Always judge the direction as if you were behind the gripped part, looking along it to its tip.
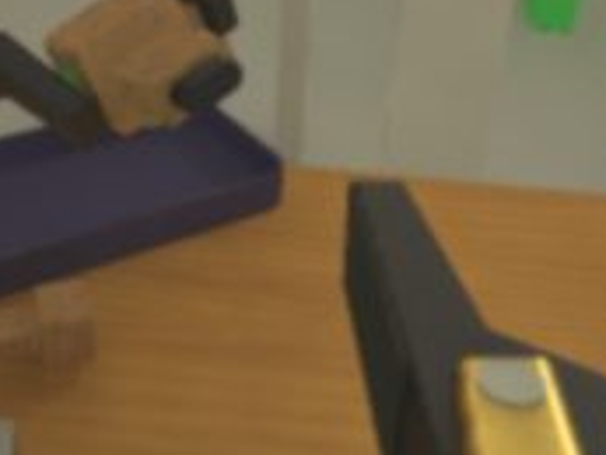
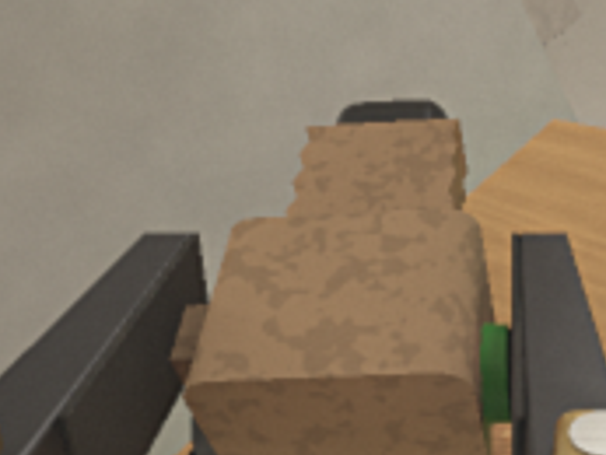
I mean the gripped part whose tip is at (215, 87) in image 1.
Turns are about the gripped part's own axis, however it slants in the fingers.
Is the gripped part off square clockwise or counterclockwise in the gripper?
counterclockwise
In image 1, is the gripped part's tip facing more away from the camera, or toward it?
toward
